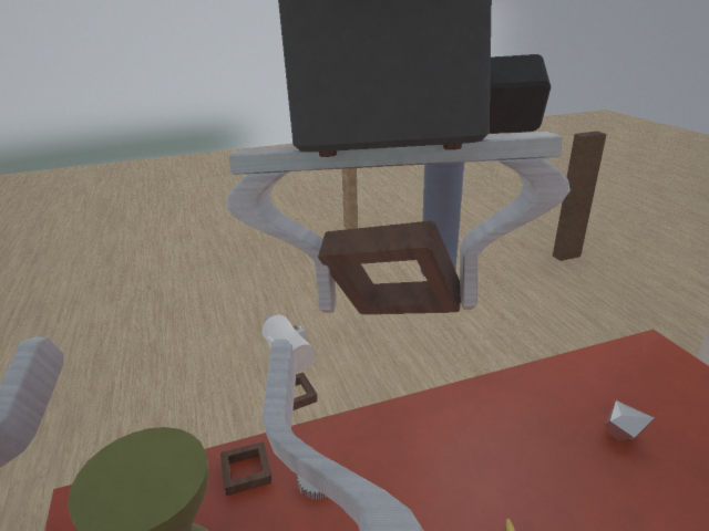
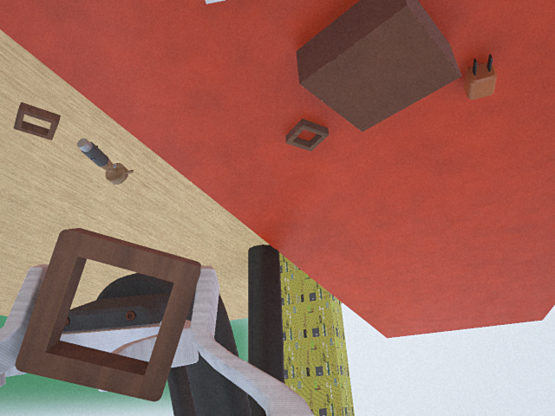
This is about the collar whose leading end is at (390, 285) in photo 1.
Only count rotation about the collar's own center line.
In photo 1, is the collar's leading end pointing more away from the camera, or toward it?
toward

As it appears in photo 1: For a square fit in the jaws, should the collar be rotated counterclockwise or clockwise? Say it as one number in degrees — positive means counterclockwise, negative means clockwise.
-17

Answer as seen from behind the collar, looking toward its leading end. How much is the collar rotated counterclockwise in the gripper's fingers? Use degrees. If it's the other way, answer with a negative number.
-17
